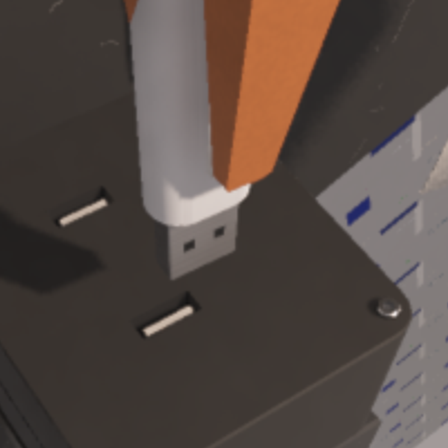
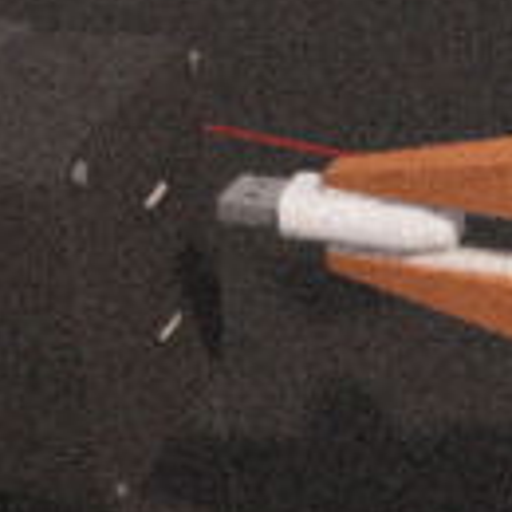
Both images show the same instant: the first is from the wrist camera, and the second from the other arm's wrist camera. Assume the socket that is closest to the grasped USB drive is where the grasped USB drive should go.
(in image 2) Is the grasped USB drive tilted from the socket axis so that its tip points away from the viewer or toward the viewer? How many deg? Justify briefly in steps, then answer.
If it were straight, the grasped USB drive would be seen about 71° from end-on
It's seen about 70° from end-on
Its back end leans 71 - 70 = 1° toward the viewer, so its tip points away from the viewer
Answer: 1° away
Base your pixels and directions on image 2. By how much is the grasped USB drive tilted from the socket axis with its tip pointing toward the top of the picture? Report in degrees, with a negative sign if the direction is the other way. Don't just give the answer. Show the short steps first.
Tip at (229, 197)
30 mm back along its center line: (388, 216)
If it were straight, that would be at (389, 210)
The difference has a component of 6.2 px toward the bottom of the picture
At about 5.59 px/mm, that's 6.2 / 5.59 = 1.1 mm
Its back end leans asin(1.1 / 30) = 2° that way, so its tip points toward the top of the picture
Answer: 2
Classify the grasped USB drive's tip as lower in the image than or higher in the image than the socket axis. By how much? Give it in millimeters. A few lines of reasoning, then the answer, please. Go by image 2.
Tip at (229, 197), socket at (160, 200)
Gap along the axis ≈ 15.9 mm
Pushed straight in, it lands at (150, 191)
Its miss has a component of 7.9 px toward the top of the picture
Scale that way ≈ 5.1 px/mm
Offset = 7.9 / 5.1 = 1.5 mm
Answer: 1.5 mm higher
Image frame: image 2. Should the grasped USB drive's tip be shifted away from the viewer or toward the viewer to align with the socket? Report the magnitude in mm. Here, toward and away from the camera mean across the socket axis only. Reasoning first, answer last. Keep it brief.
Image 2: tip at (229, 197), socket at (160, 200)
Image 1: tip at (195, 256), socket at (166, 314)
Let g be the gap along the axis, d the offset away from image 2's camera, and s the offset downward in image 2
s ≈ -1.6 mm
In image 2 it looks 12.8 mm out along the axis: 0.93 g + 0.37 d = 12.8
In image 1 it looks 5.3 mm across the axis (right is positive): -1.0 d - 0.05 s = 5.3
Solving: g = 15.8 mm, d = -5.2 mm
Answer: 5.2 mm away
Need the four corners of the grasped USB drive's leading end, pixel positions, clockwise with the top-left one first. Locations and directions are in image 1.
(155, 262), (219, 232), (235, 251), (170, 281)
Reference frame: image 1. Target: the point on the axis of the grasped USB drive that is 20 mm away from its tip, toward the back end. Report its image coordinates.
(197, 146)
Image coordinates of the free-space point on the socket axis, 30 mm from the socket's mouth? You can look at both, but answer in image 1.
(157, 180)
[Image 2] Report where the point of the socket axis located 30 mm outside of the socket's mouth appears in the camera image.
(309, 212)
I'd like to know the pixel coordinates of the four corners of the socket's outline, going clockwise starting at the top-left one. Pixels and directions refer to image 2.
(170, 176), (172, 198), (149, 224), (147, 202)
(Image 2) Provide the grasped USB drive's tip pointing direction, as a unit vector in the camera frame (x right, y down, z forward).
[-0.86, -0.10, 0.51]
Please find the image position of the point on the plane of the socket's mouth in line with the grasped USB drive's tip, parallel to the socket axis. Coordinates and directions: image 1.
(196, 319)
